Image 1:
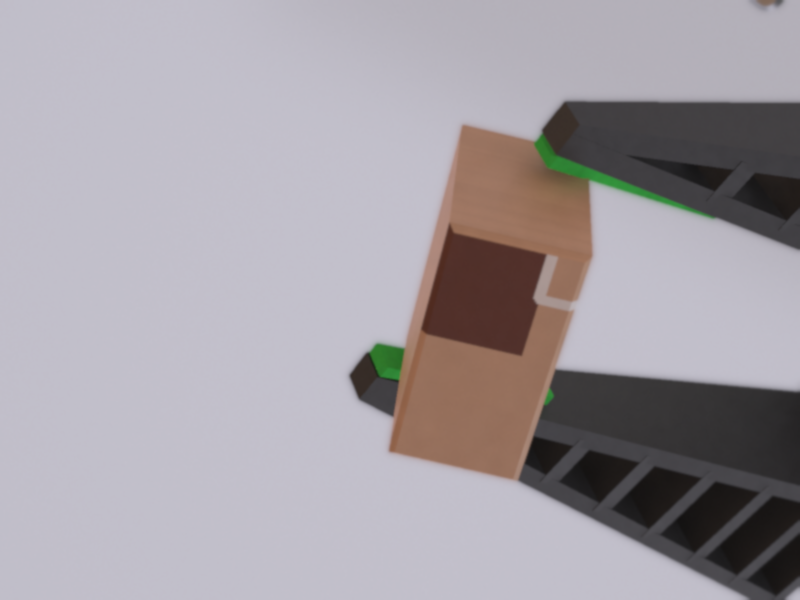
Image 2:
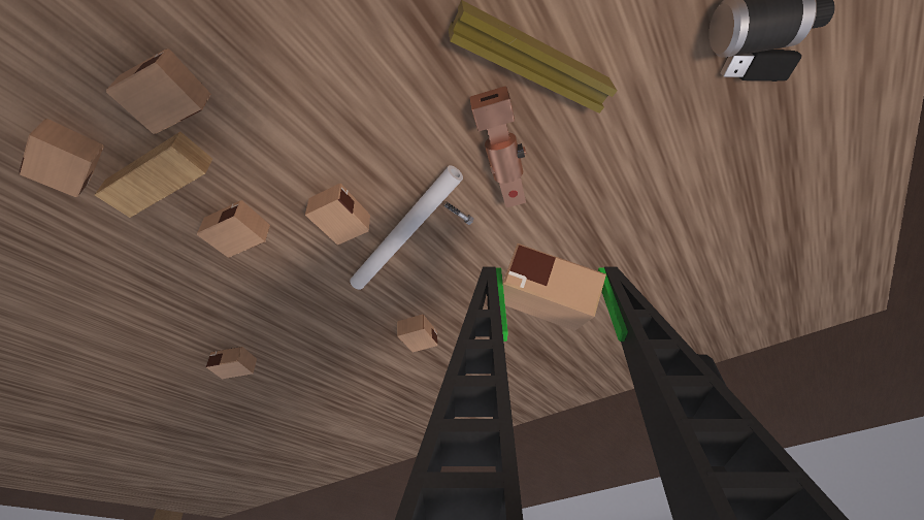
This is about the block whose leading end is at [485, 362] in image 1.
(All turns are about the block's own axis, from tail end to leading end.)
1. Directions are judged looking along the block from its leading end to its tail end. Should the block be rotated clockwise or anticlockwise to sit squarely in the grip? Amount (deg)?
clockwise, 20°

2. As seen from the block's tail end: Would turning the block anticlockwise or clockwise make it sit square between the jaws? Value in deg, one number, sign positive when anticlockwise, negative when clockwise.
20

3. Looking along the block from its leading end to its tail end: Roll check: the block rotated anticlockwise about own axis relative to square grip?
yes

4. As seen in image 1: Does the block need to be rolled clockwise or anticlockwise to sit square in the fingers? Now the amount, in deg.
clockwise, 20°
